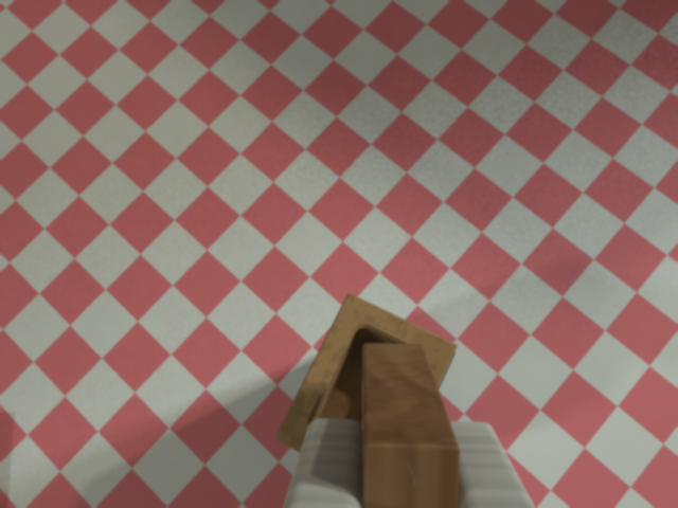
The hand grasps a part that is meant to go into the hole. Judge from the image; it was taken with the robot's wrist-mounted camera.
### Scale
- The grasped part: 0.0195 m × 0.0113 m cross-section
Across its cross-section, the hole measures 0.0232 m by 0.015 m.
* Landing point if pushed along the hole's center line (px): (391, 395)
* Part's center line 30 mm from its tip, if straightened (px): (395, 383)
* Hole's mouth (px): (366, 391)
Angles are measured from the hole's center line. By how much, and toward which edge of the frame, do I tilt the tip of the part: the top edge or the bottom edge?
22.8° toward the bottom edge
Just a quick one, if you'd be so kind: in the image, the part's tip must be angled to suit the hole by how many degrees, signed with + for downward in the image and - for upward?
+22.8°
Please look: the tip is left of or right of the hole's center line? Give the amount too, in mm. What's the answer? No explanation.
Right, 5.0 mm
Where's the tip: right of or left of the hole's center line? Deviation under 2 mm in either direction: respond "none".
Right
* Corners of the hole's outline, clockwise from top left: (358, 323), (425, 355), (375, 463), (306, 427)
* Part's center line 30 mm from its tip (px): (402, 469)
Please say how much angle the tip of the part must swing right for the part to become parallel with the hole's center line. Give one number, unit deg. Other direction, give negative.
1.5
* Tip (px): (392, 393)
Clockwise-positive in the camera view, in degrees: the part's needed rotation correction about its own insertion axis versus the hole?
25.2°
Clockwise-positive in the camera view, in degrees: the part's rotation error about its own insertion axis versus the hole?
-25.2°
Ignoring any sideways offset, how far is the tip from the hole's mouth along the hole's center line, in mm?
Hard to tell when looking along the axis: about 0 to 10 mm. A side view would help.
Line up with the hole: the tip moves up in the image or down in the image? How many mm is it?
Up, 0.8 mm
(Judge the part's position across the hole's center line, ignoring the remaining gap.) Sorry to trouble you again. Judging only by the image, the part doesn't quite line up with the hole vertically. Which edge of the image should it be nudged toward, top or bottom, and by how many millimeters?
Top, 0.8 mm
